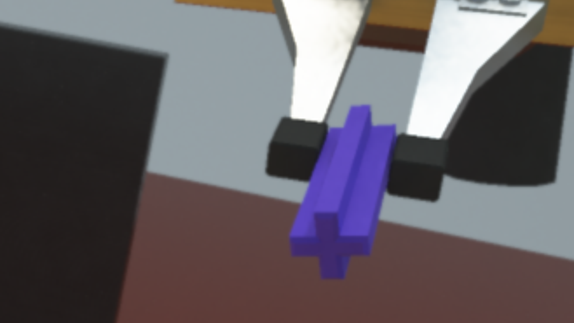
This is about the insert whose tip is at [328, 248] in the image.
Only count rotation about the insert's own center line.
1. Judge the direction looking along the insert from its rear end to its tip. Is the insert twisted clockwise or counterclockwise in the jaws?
Clockwise
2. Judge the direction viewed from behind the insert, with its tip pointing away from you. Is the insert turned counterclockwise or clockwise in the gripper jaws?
Clockwise
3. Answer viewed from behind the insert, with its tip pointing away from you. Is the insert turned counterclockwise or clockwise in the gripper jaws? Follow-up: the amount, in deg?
Clockwise, 12°
